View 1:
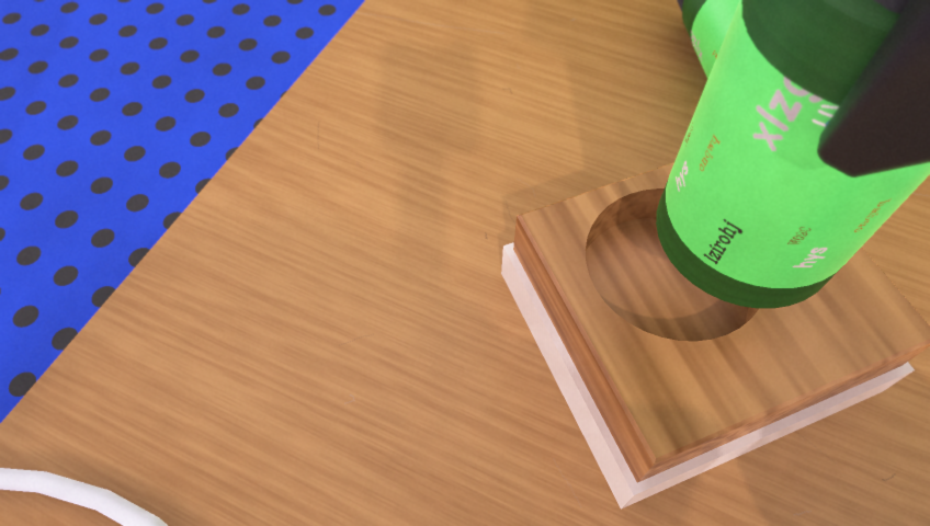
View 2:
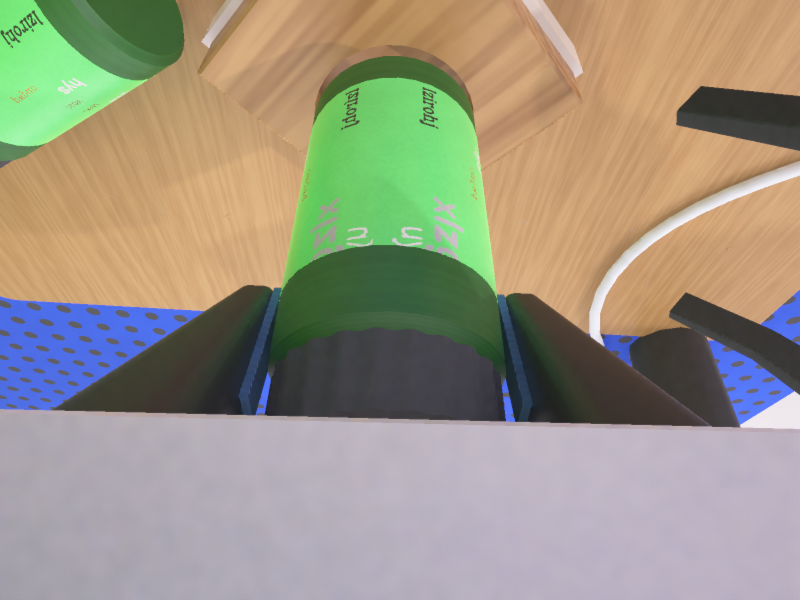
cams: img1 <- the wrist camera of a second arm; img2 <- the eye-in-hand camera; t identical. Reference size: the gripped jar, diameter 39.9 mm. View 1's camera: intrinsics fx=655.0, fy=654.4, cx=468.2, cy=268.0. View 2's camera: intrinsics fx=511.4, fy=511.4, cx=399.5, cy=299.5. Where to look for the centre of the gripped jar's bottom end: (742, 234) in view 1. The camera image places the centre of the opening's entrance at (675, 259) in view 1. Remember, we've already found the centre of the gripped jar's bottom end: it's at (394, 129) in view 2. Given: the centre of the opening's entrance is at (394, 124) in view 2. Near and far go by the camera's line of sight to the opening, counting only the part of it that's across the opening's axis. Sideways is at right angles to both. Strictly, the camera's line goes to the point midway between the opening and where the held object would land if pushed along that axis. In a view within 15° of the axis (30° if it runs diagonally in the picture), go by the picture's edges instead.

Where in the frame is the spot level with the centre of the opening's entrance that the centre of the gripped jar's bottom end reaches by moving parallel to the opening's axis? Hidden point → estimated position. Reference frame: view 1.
(717, 275)
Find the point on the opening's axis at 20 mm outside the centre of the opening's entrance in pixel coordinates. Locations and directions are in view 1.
(698, 212)
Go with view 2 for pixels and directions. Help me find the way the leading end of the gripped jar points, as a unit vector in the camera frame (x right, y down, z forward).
[0.01, -0.80, 0.60]
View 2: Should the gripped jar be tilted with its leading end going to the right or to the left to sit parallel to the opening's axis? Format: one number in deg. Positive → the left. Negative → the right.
-1
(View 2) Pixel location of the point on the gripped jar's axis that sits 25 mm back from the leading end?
(392, 196)
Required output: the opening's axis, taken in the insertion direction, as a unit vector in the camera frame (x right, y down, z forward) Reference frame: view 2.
[0.03, -0.80, 0.60]
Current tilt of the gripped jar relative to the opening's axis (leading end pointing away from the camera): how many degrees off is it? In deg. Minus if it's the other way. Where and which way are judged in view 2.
0
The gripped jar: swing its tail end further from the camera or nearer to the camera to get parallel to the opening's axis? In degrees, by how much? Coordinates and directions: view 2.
0°
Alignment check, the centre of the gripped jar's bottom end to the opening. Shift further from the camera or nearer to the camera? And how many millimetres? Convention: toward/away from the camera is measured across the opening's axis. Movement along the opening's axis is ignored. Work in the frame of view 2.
10.8 mm further
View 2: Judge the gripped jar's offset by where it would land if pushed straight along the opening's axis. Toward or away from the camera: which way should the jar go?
Away from the camera
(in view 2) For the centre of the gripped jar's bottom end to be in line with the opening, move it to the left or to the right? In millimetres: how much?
0.2 mm left
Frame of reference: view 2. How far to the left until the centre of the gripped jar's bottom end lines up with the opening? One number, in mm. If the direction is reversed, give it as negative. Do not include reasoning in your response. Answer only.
0.2
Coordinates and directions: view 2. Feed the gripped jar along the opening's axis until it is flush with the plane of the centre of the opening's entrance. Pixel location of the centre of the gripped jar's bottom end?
(396, 89)
